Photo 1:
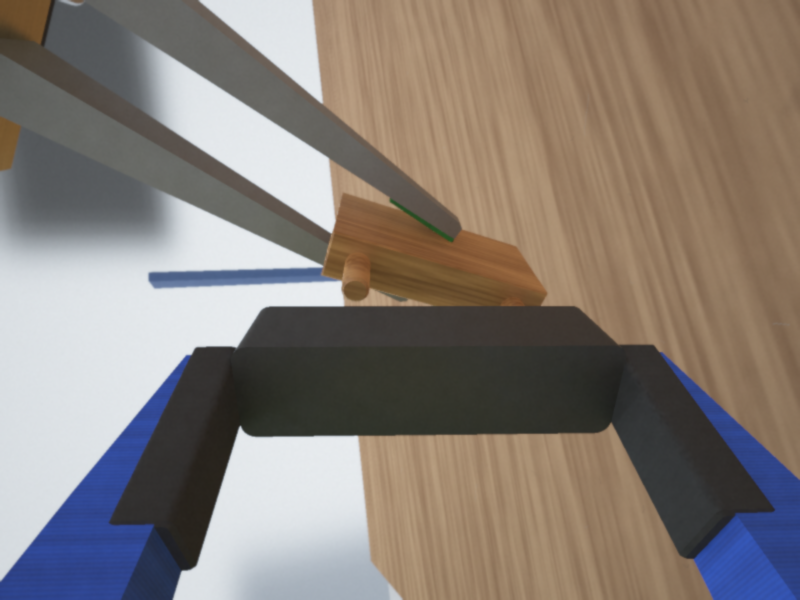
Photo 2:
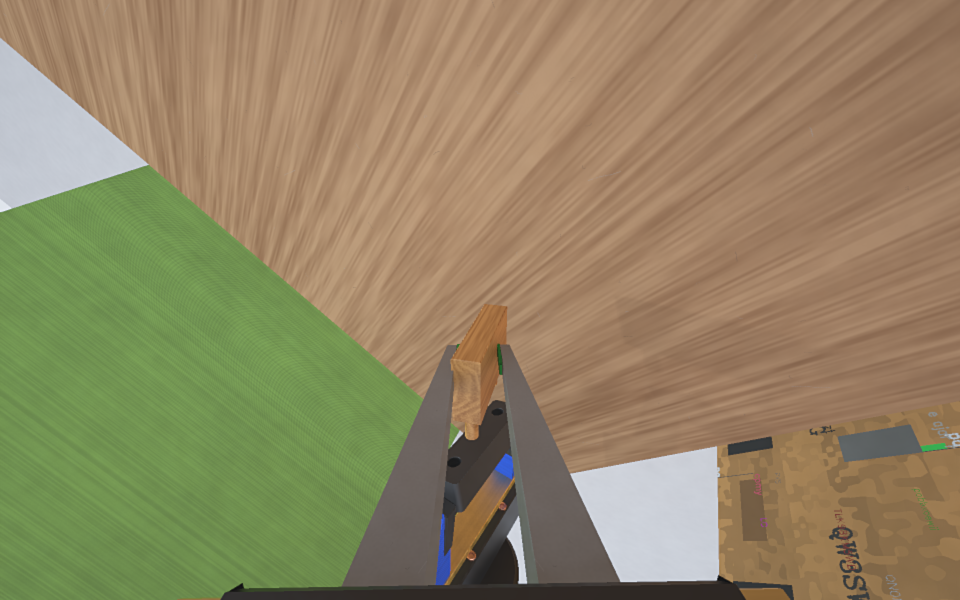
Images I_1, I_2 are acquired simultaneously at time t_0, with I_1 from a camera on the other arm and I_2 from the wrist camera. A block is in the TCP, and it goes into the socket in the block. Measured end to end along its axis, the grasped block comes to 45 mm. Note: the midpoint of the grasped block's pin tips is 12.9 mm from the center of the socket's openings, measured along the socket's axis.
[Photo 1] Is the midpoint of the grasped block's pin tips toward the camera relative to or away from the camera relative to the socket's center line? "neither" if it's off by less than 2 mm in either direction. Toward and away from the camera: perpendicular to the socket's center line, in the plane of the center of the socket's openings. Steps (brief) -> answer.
Photo 1: leading end at (444, 314), socket at (424, 349)
Photo 2: leading end at (482, 407), socket at (477, 434)
Let g be the gap along the axis, d the offset away from photo 1's camera, and s the offset to the right in photo 1
s ≈ 5.7 mm
In photo 1 it looks 6.7 mm out along the axis: 0.49 g - 0.87 d + 0.06 s = 6.7
In photo 2 it looks 12.2 mm out along the axis: 0.79 g + 0.5 d + 0.36 s = 12.2
Solving: g = 12.9 mm, d = -0.1 mm
Final answer: neither

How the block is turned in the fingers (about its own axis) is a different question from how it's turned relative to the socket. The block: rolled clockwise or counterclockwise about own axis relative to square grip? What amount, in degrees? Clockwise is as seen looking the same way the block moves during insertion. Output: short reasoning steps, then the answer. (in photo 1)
Across its leading end, its midline runs from (341, 287) to (537, 340)
Square in the fingers, that would run from (352, 263) to (522, 359)
So it's rolled about 15° clockwise
Final answer: 15 degrees clockwise

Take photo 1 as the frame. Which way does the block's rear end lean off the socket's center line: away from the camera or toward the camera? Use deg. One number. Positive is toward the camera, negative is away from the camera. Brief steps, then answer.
Leading end at (444, 314)
30 mm back along its center line: (430, 257)
If it were straight, that would be at (429, 272)
The difference has a component of 14.2 px toward the camera
At about 3.34 px/mm, that's 14.2 / 3.34 = 4.3 mm
Its rear end leans asin(4.3 / 30) = 8° that way, so its leading end points away from the camera
Final answer: 8

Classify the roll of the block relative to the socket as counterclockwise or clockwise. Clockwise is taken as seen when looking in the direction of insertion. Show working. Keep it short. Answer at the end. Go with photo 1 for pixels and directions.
Across its leading end, its midline runs from (341, 287) to (537, 340)
Matched to the socket, that would run from (338, 315) to (547, 314)
So it's rolled about 17° counterclockwise
Final answer: Counterclockwise
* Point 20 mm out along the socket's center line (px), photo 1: (416, 309)
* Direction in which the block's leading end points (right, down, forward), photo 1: [0.03, 0.50, -0.87]
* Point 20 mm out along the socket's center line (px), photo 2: (472, 400)
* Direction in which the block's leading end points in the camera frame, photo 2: [0.00, 0.92, 0.39]
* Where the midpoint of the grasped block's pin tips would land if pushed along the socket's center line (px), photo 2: (485, 428)
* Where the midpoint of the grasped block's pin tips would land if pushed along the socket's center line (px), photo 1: (453, 342)
